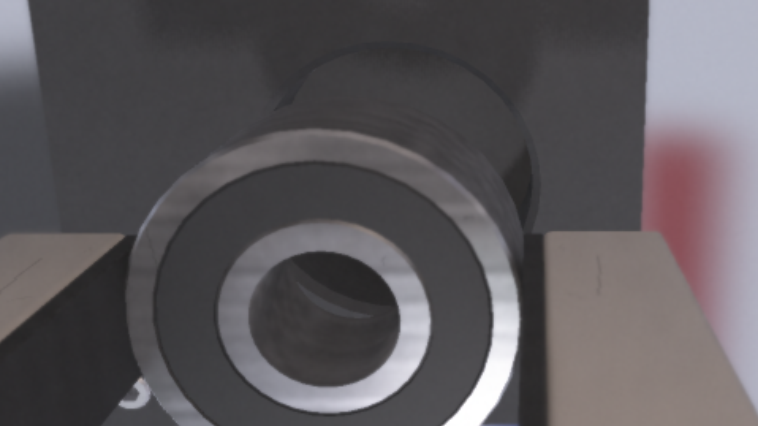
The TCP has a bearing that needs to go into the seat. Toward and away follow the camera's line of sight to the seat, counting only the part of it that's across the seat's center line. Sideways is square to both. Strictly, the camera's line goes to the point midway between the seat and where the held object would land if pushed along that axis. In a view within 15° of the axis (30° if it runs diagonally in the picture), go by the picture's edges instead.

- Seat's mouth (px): [393, 185]
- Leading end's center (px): [355, 259]
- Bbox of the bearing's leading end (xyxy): [182, 97, 523, 407]
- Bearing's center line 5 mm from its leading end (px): [339, 291]
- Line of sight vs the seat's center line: 24°
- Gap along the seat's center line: 16.2 mm
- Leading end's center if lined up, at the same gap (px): [356, 261]
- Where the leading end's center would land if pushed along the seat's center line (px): [392, 184]
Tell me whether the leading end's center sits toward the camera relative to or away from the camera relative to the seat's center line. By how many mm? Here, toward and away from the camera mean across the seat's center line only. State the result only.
Toward, 0.1 mm
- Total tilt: 0°
